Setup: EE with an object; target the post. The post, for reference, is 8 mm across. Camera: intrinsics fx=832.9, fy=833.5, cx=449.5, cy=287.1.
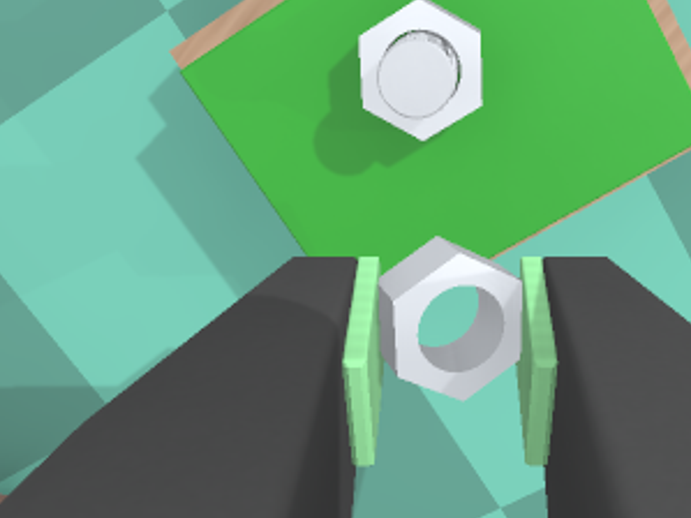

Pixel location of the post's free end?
(415, 79)
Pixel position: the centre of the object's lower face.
(438, 306)
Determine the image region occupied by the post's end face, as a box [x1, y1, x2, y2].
[376, 39, 454, 118]
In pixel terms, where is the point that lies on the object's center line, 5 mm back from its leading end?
(455, 323)
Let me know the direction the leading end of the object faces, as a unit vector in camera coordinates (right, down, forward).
[-0.33, -0.29, 0.90]
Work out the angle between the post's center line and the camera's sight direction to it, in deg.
8.1°
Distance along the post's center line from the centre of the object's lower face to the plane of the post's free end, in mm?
Unclear from nearly end-on: roughly 4 to 15 mm. A look from the side would help.
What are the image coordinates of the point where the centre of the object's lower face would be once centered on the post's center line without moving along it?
(410, 88)
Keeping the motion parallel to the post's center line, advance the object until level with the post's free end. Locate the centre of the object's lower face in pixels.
(441, 284)
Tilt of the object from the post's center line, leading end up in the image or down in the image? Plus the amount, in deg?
Down, 2.5°
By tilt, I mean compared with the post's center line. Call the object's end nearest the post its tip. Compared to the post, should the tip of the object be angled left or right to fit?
Right.
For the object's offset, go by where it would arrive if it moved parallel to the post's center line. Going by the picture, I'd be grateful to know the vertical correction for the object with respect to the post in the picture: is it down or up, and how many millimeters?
Up, 21.4 mm
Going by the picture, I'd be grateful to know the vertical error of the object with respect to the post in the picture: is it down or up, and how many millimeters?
Down, 21.4 mm
